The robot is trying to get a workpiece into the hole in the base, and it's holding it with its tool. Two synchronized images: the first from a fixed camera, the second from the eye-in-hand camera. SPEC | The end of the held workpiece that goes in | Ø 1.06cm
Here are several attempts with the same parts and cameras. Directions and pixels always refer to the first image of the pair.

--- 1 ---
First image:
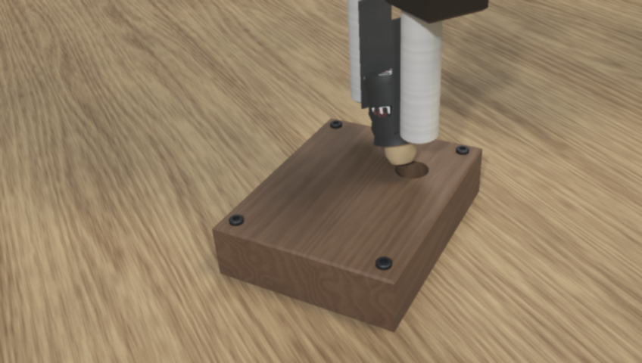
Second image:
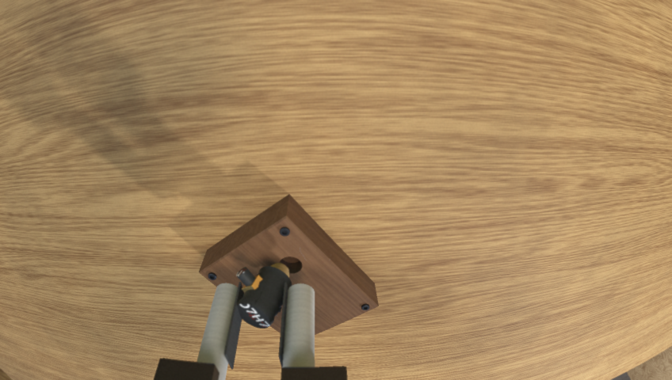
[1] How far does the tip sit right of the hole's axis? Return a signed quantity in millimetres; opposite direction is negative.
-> -3.2
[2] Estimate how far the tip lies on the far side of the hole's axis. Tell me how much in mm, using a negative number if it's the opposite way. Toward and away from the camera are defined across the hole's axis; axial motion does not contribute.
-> 3.1
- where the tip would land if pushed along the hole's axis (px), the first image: x=402, y=164
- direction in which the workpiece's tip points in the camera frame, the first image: [0.19, 0.94, 0.27]

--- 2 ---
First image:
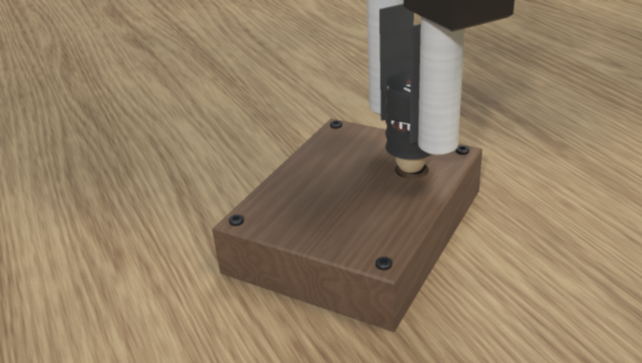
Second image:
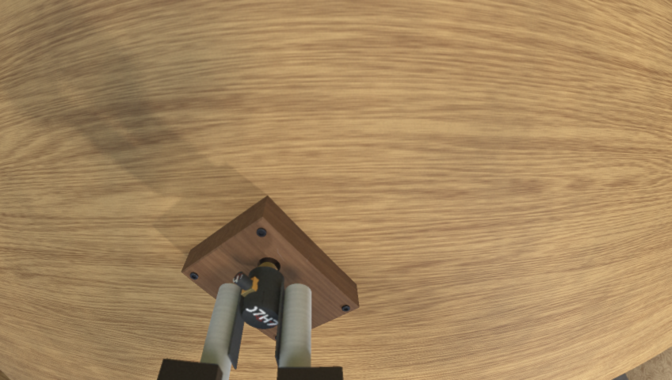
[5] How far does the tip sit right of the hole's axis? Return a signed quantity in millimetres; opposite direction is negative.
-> -0.3
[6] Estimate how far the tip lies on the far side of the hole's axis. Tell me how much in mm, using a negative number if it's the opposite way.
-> 0.2
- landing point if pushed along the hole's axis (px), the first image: x=410, y=169
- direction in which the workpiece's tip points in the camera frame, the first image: [0.06, 0.84, 0.54]

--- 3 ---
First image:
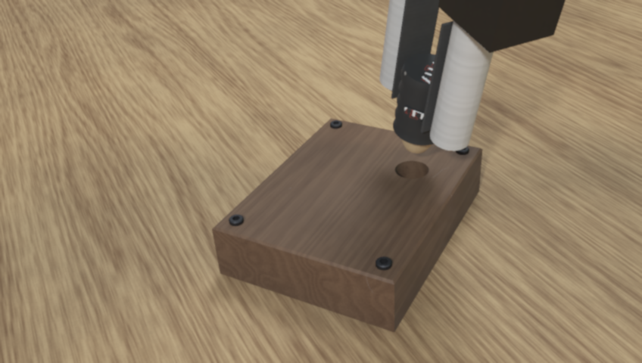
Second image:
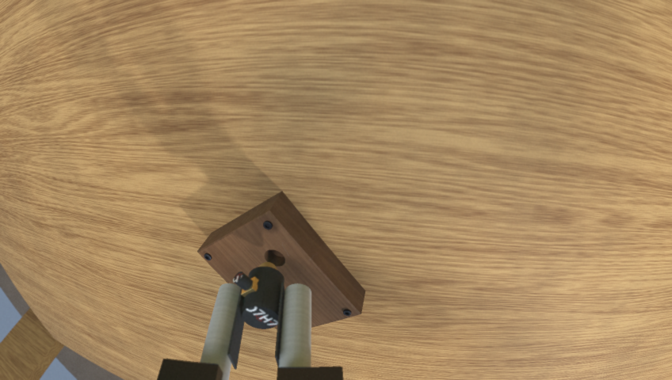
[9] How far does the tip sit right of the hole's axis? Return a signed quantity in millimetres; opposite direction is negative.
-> 1.1
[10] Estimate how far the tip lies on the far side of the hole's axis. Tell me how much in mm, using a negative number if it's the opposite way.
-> 0.9
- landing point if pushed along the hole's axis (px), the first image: x=415, y=168
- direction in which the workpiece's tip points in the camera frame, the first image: [-0.04, 0.70, 0.71]

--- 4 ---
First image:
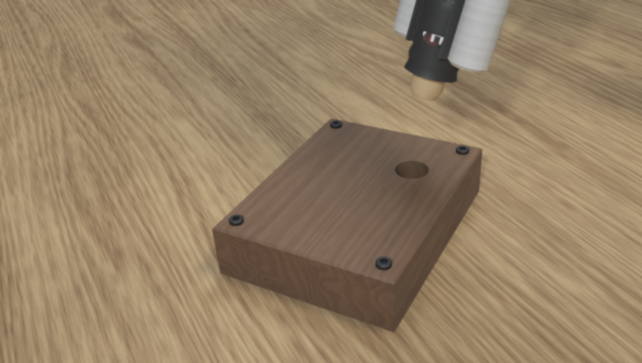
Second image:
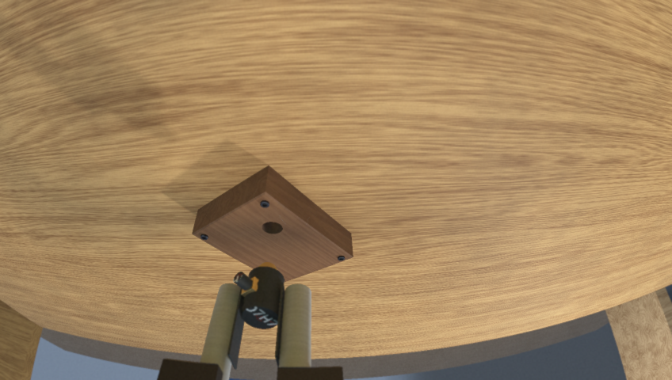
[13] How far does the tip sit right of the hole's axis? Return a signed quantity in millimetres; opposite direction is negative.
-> 3.3
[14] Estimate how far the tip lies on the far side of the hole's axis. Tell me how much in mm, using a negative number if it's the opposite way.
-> 2.0
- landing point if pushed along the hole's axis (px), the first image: x=421, y=166
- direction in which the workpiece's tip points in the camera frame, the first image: [-0.22, 0.88, 0.41]
